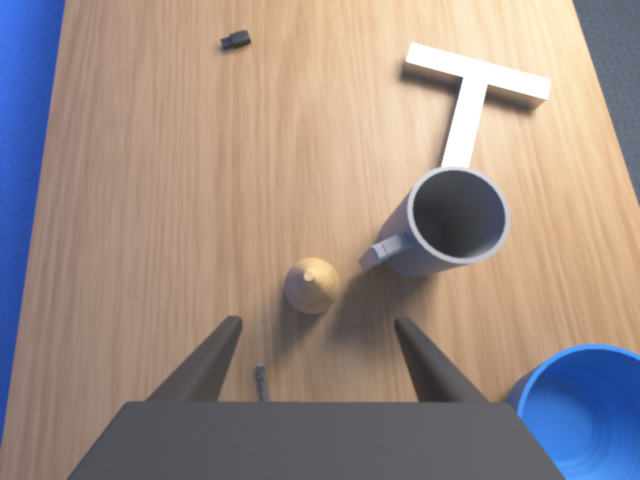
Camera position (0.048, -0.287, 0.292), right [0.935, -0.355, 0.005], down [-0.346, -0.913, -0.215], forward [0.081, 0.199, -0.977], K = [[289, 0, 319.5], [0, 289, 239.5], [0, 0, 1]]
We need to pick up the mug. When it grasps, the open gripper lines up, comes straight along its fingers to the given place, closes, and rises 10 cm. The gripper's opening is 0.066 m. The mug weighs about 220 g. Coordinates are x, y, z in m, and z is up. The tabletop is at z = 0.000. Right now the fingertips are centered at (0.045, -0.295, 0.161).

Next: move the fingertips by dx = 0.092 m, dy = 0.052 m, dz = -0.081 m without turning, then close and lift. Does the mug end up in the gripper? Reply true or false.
true

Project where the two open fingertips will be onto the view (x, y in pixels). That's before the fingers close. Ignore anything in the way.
(363, 206) and (449, 207)
